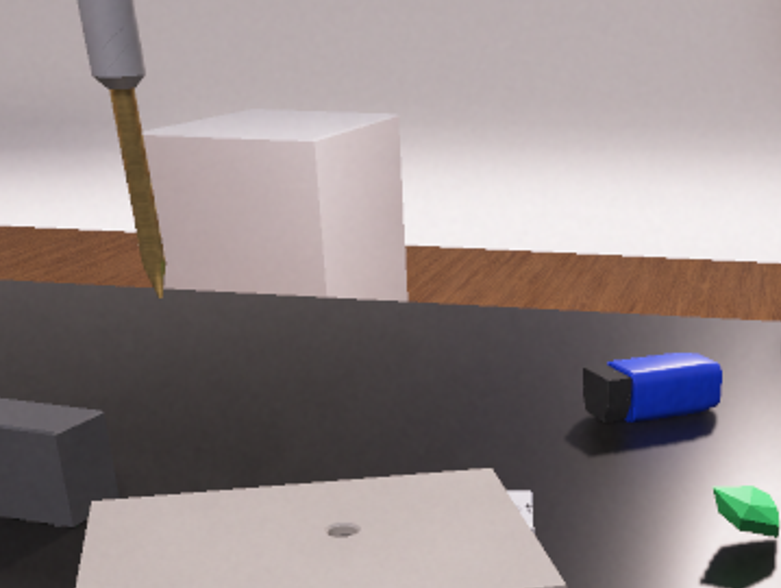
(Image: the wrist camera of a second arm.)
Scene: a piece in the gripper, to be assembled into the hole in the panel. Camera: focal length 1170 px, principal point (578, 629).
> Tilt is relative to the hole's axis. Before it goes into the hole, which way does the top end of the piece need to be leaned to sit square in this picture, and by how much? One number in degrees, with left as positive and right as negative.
-2°

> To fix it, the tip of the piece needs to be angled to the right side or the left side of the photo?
It needs to be angled to the left side.

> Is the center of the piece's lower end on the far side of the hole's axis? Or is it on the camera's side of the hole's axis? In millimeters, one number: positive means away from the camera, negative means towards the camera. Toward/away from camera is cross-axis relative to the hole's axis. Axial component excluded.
23

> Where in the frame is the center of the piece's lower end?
(160, 298)

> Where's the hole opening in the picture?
(342, 529)

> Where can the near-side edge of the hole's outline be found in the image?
(343, 535)

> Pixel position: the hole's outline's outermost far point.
(340, 523)

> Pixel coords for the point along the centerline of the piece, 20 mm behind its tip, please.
(138, 180)

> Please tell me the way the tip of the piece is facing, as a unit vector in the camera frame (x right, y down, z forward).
[0.01, 0.86, 0.50]

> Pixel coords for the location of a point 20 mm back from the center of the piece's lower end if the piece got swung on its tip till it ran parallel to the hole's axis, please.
(143, 180)

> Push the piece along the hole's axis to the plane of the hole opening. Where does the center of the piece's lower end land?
(189, 496)
